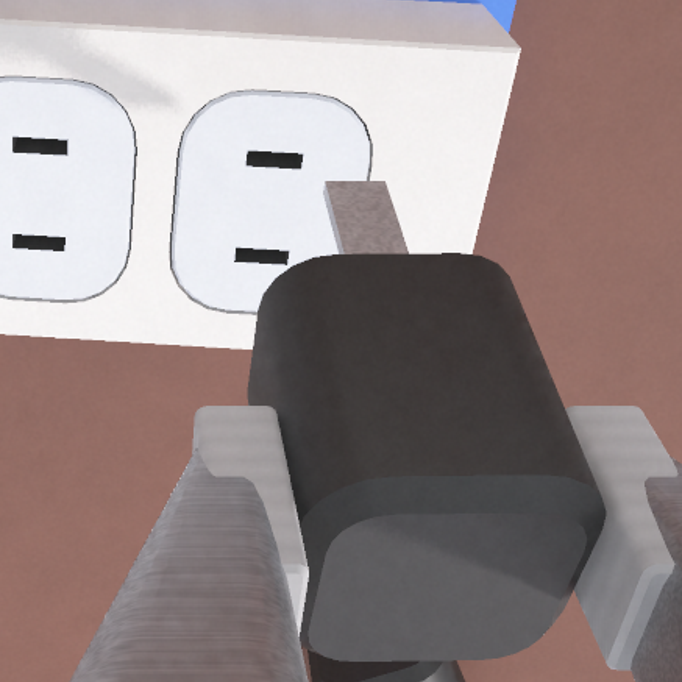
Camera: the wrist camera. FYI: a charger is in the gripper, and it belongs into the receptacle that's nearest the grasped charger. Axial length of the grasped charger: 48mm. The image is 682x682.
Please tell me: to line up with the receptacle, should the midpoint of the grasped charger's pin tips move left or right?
left
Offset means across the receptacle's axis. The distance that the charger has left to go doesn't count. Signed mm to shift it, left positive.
7.7 mm
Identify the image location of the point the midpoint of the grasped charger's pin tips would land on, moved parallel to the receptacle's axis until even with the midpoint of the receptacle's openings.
[325, 172]
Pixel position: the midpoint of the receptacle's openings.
[267, 209]
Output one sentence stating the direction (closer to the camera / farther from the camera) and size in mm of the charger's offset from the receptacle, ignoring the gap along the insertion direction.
The charger is 2.7 mm closer to the camera.
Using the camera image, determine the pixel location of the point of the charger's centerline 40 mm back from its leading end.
[419, 513]
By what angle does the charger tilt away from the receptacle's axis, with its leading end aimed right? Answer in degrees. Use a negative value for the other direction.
0
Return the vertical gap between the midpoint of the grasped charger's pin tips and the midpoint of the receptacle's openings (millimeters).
19.0 mm
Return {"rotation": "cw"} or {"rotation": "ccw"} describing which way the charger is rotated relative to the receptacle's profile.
{"rotation": "ccw"}
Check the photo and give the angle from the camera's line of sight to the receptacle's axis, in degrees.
23°
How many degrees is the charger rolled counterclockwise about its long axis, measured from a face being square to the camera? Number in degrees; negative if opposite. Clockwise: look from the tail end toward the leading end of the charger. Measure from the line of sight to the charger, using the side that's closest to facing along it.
-21
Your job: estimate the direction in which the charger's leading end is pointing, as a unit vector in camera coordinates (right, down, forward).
[-0.02, -0.72, 0.69]
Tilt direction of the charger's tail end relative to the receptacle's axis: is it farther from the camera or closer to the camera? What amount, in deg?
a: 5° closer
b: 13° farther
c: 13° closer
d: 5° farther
b
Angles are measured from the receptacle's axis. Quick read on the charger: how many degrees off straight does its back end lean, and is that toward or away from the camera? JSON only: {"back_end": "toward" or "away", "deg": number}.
{"back_end": "away", "deg": 13}
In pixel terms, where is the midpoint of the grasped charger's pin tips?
[344, 235]
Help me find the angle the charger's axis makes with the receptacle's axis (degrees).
13°
